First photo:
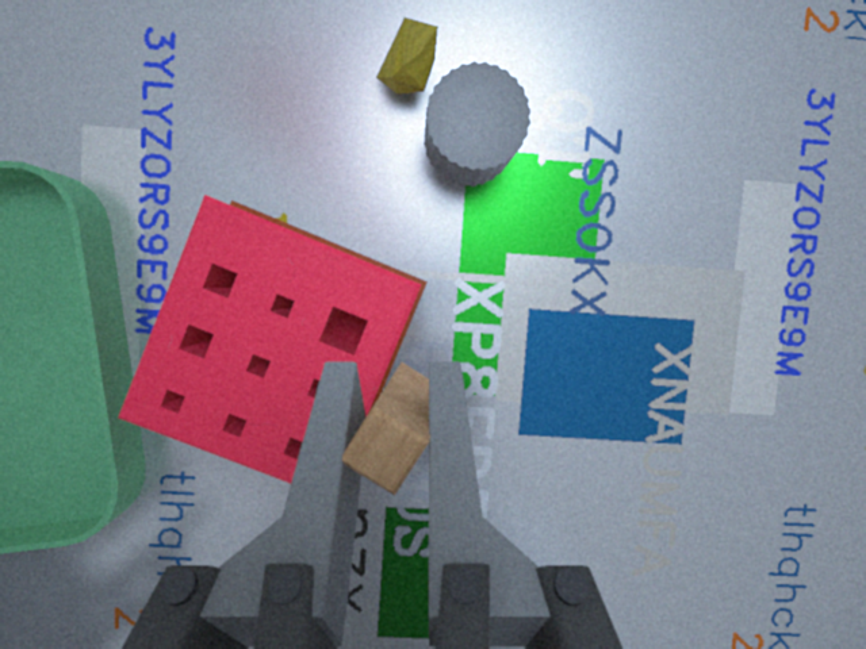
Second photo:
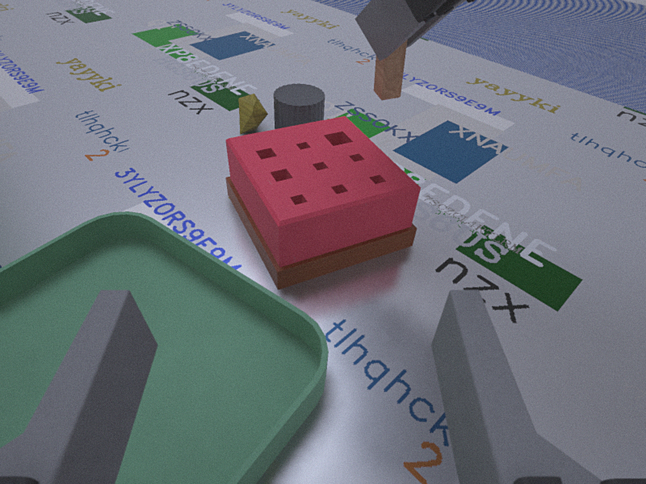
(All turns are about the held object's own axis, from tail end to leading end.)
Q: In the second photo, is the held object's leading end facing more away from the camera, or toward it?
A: Away

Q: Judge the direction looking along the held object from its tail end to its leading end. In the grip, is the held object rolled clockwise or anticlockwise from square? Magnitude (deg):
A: Clockwise, 32 degrees
